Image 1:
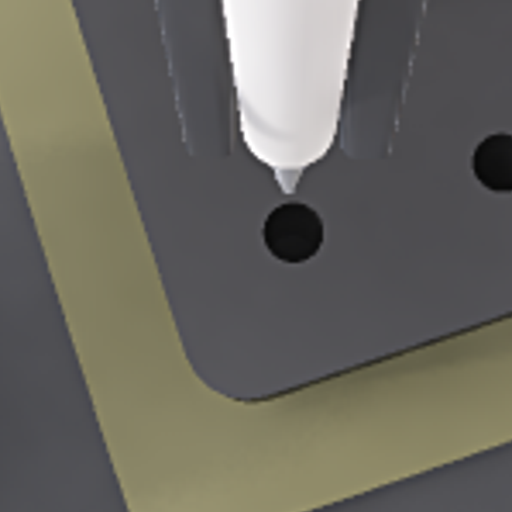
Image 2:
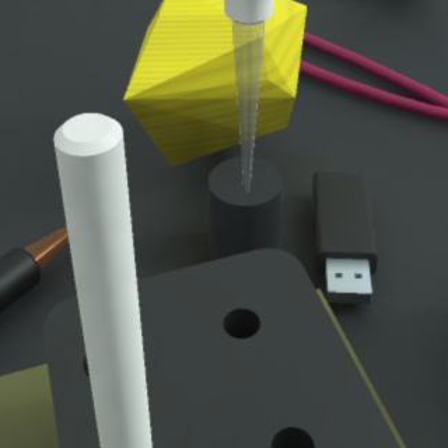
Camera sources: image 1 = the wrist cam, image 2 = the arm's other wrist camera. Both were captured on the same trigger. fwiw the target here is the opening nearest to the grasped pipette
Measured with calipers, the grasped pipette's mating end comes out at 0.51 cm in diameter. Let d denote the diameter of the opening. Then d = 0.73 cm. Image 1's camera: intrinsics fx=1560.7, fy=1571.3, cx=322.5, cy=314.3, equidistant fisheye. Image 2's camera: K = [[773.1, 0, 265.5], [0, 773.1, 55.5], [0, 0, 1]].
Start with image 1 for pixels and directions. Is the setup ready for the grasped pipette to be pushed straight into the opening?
Yes. It's lined up and straight, so slide it straight in.
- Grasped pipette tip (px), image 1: (288, 188)
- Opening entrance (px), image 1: (293, 232)
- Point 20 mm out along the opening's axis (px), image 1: (294, 209)
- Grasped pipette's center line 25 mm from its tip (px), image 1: (288, 143)
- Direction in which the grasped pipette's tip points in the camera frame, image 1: [-0.02, 0.07, 1.00]
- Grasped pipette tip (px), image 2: (246, 190)
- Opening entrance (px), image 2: (241, 323)
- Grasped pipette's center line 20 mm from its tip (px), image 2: (247, 93)
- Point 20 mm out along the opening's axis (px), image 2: (242, 248)
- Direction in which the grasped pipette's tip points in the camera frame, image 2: [-0.02, 0.85, 0.52]
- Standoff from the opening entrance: 33.7 mm
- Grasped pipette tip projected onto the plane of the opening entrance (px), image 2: (245, 324)
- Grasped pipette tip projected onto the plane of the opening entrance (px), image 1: (287, 230)
